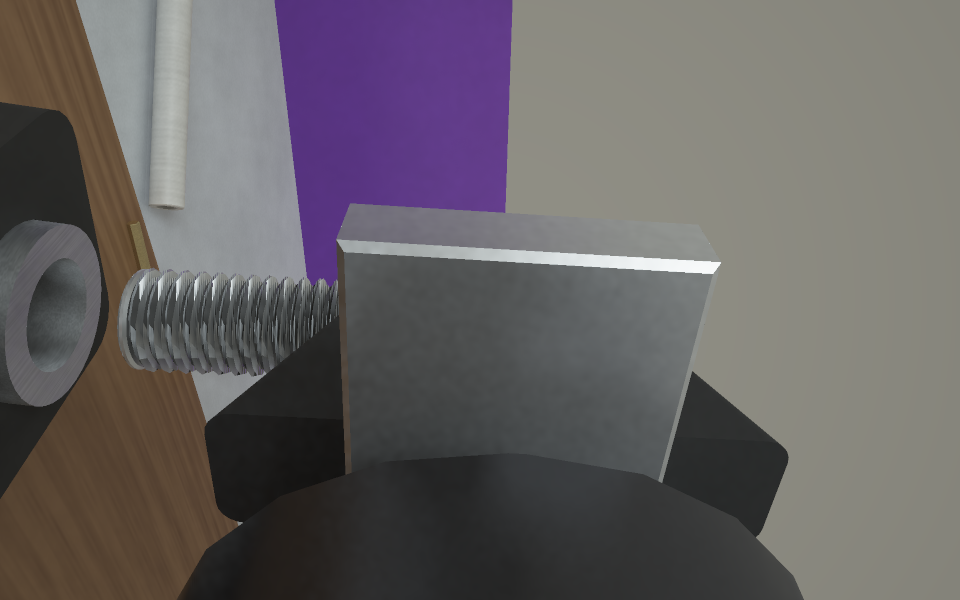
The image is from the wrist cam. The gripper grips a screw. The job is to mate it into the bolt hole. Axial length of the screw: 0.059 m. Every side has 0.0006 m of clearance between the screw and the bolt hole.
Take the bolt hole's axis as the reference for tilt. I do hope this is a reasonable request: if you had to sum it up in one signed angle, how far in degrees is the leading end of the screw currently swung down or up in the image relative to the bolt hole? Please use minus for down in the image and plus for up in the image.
-4°
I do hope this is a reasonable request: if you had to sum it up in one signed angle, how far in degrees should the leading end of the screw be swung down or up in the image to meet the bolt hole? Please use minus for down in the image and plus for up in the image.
+4°
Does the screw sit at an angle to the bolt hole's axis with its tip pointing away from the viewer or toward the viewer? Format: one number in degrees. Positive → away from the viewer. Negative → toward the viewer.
3
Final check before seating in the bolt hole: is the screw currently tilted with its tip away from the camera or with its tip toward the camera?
It is tilted with its tip 3° away from the camera.
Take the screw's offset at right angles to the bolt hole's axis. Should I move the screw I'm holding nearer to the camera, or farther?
I should move it nearer.
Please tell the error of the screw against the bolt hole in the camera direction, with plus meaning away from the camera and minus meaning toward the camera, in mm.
+1 mm
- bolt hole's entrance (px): [58, 315]
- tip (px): [139, 318]
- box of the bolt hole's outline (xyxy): [26, 258, 86, 371]
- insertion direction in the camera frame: [-0.99, -0.13, -0.08]
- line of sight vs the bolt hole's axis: 65°
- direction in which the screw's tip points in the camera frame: [-1.00, -0.06, -0.03]
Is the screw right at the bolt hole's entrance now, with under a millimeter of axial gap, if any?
no
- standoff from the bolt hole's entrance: 11 mm
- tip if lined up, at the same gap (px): [135, 324]
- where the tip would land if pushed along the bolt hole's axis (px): [64, 309]
